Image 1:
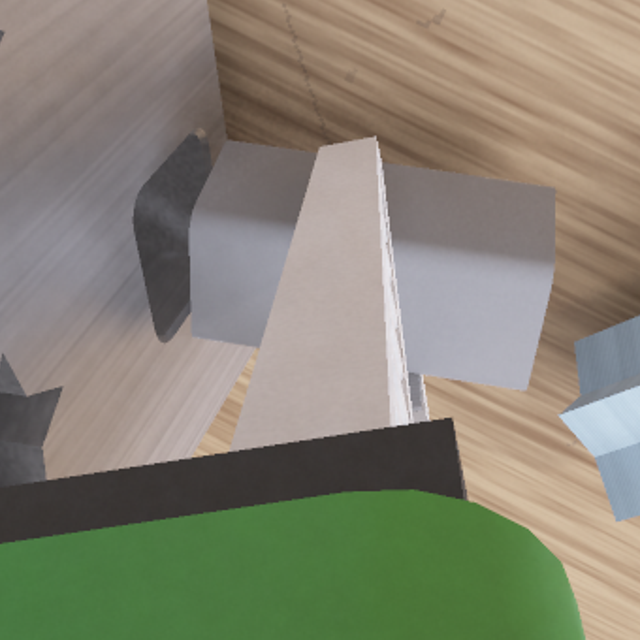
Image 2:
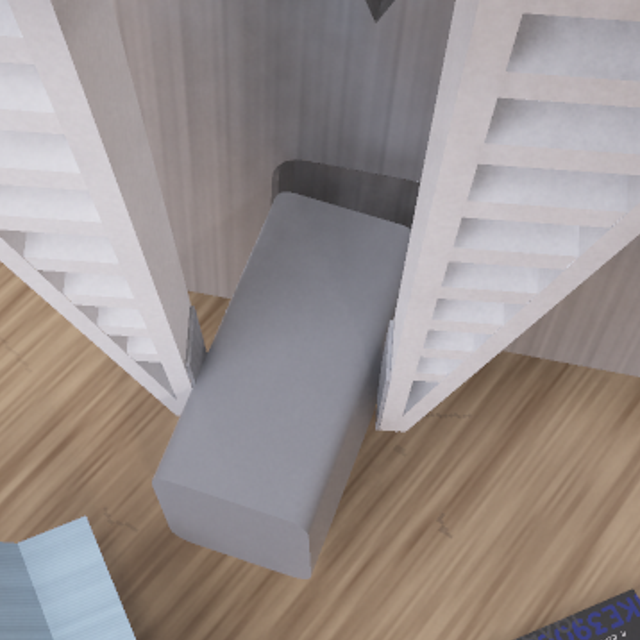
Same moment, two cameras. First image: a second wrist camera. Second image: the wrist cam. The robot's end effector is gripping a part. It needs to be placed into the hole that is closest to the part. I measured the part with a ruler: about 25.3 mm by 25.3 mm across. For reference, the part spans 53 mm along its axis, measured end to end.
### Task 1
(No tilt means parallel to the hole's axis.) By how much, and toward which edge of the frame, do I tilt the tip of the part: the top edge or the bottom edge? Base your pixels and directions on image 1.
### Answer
3° toward the bottom edge
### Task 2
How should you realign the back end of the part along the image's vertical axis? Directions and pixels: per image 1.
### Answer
Tilt it up
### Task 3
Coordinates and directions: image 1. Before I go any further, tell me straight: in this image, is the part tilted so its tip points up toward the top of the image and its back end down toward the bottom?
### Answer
Yes
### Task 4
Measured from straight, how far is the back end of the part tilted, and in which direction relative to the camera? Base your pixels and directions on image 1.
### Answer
12°, away from the camera
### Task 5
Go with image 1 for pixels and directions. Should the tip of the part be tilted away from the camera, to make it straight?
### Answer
Yes
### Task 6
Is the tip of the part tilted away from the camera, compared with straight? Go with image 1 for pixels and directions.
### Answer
No
